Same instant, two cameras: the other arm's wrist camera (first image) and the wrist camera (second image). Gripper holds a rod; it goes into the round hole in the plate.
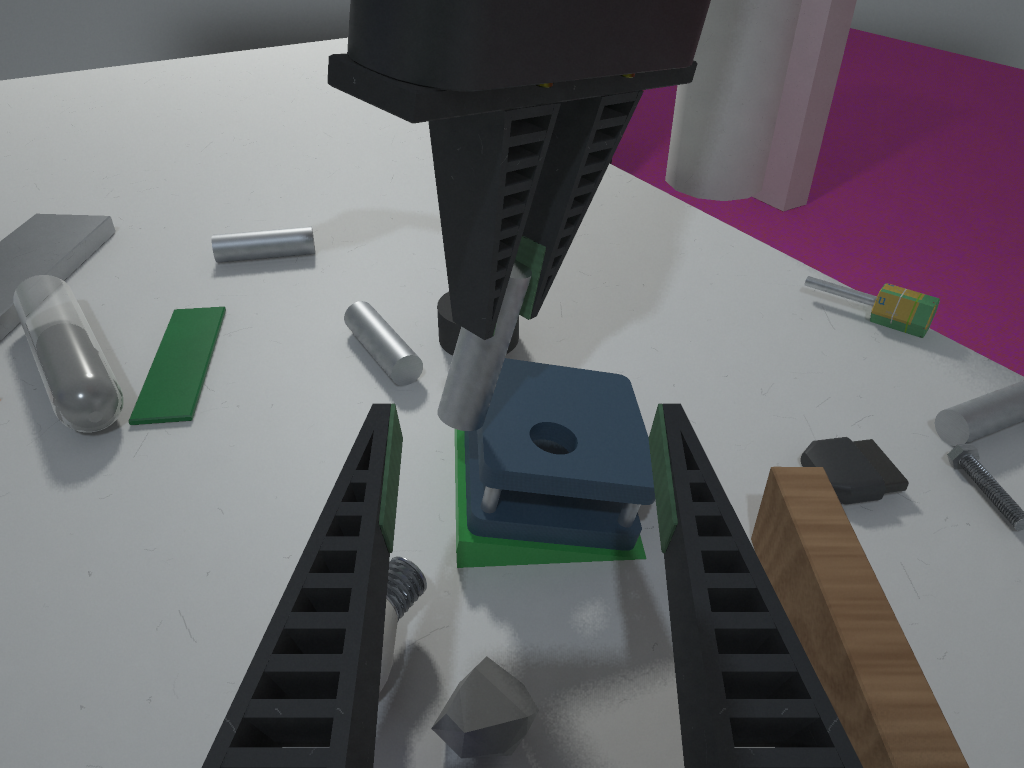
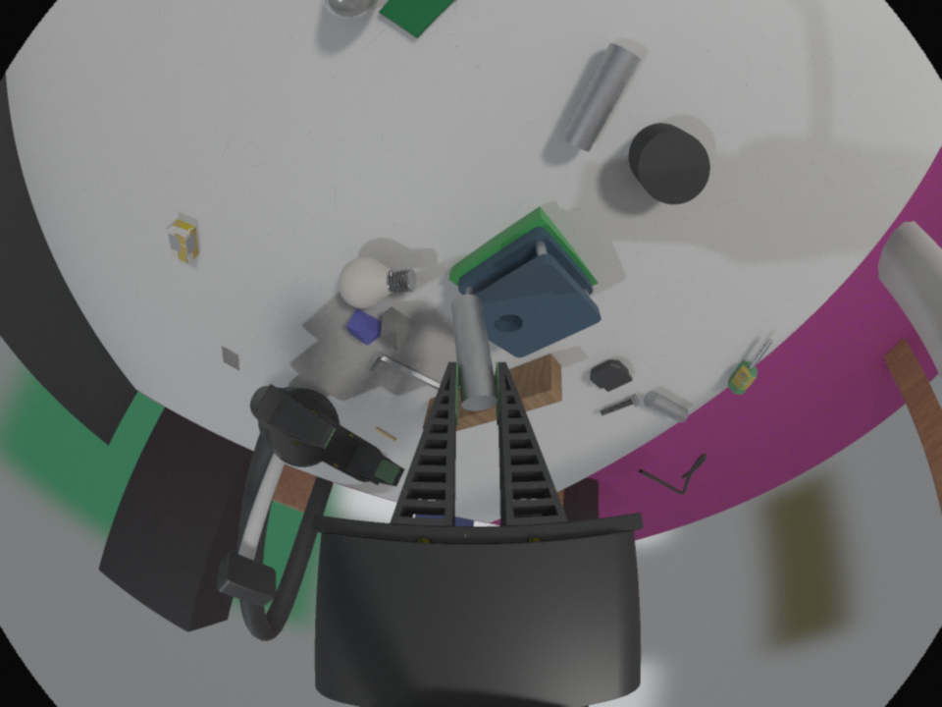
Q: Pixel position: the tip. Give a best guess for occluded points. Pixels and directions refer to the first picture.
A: (460, 416)
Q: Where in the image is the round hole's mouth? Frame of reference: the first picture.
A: (553, 437)
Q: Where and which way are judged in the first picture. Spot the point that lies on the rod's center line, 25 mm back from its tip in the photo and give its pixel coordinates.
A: (481, 347)
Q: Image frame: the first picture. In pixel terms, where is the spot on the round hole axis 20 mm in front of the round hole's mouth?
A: (569, 388)
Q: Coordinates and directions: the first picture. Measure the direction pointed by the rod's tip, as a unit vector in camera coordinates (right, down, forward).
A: [-0.28, 0.83, 0.49]
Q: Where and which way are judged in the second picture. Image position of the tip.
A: (466, 304)
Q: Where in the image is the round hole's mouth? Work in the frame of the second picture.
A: (508, 323)
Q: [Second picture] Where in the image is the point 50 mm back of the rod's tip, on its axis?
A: (479, 400)
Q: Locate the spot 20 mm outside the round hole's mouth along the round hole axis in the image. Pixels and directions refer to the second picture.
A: (511, 355)
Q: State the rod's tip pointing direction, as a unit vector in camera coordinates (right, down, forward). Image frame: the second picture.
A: [-0.11, -0.84, 0.53]
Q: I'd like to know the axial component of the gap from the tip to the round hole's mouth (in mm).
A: 4.9 mm
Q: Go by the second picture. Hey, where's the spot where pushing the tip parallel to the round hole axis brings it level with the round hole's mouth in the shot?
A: (466, 297)
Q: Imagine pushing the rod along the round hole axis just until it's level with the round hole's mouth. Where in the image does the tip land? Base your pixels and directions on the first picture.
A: (458, 428)
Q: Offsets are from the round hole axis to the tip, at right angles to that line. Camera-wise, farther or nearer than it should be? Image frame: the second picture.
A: Nearer
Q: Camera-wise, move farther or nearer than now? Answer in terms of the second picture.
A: Farther
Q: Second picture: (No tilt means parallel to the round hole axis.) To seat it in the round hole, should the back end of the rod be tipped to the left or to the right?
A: left
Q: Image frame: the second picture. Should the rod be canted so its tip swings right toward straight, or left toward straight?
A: Right
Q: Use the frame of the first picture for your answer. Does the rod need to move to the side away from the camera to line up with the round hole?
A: Yes
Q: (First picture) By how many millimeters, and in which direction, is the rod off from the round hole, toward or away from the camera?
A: 8.4 mm toward the camera
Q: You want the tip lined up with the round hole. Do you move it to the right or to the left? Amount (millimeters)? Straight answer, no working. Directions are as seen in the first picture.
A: right, 29.7 mm
